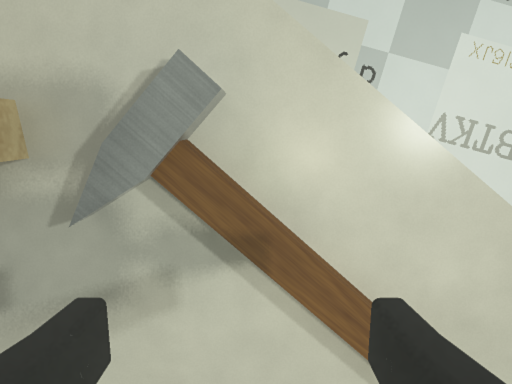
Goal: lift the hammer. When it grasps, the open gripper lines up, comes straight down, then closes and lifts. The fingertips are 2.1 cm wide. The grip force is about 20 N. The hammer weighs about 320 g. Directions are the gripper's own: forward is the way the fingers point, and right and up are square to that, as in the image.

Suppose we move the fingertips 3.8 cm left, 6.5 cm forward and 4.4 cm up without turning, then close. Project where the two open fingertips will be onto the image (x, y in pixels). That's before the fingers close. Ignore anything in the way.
[76, 154] and [241, 155]

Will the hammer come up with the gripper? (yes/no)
yes

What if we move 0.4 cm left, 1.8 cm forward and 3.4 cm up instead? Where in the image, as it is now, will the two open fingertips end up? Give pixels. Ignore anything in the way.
[111, 198] and [344, 198]

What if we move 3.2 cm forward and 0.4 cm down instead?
[145, 293] and [341, 293]

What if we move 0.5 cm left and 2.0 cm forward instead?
[118, 296] and [333, 297]

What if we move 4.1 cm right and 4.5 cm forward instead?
[256, 268] and [435, 268]

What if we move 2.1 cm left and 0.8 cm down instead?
[36, 357] and [293, 357]

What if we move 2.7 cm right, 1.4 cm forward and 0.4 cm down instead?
[214, 317] and [440, 317]
